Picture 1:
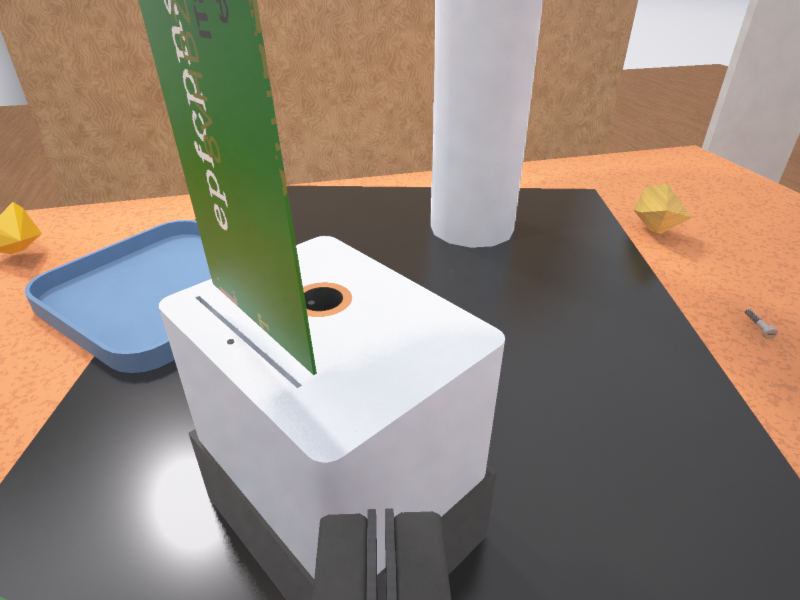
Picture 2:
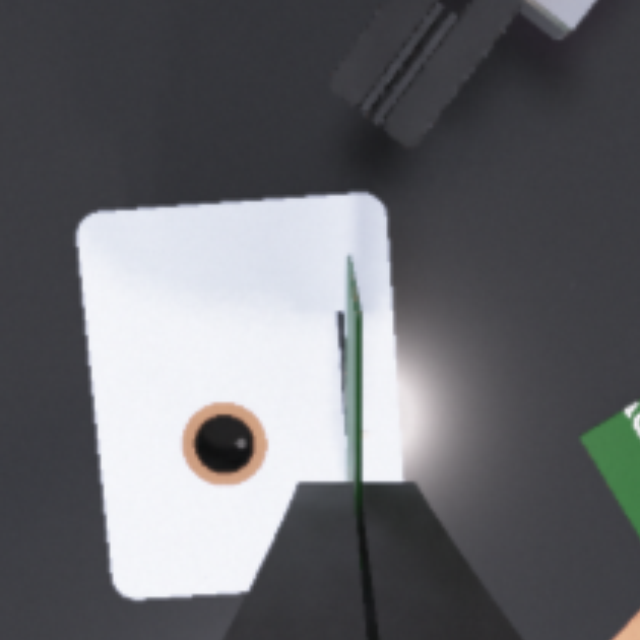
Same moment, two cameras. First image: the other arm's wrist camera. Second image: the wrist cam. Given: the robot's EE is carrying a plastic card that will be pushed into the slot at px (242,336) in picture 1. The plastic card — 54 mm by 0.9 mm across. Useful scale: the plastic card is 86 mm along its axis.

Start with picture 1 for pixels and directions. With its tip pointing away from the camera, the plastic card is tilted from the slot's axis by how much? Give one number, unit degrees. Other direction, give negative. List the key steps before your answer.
If it were straight, the plastic card would be seen about 54° from end-on
It's seen about 58° from end-on
Its back end leans 58 - 54 = 4° away from the camera, so its tip points towards the camera
Final answer: -4
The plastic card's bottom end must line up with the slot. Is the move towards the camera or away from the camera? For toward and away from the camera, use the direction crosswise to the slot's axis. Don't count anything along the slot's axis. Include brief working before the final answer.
Tip at [258, 323], slot at [242, 336]
Gap along the axis ≈ 11.7 mm
Pushed straight in, it lands at [264, 359]
Its miss has a component of 26.6 px towards the camera
Scale that way ≈ 2.28 px/mm
Offset = 26.6 / 2.28 = 11.7 mm
Final answer: away
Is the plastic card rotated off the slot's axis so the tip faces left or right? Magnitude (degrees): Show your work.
Tip at [258, 323]
50 mm back along its center line: [213, 119]
If it were straight, that would be at [222, 122]
The difference has a component of 8.3 px left
At about 5.19 px/mm, that's 8.3 / 5.19 = 1.6 mm
Its back end leans asin(1.6 / 50) = 2° that way, so its tip points right
Final answer: right, 2°
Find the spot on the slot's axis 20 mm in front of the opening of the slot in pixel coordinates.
[230, 275]
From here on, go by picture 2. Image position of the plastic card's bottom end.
[348, 387]
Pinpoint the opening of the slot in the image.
[348, 436]
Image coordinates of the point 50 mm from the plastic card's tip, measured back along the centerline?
[352, 456]
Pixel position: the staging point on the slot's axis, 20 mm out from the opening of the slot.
[348, 456]
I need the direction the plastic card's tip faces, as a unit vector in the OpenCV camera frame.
[0.00, -0.19, 0.98]
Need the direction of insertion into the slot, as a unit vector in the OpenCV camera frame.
[0.01, -0.13, 0.99]
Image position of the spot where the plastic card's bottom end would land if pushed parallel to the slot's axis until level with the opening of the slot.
[348, 378]
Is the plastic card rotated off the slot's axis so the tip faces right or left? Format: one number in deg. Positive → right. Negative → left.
-1
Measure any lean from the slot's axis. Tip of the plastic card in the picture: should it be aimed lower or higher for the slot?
lower
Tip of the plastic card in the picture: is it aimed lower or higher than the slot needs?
higher
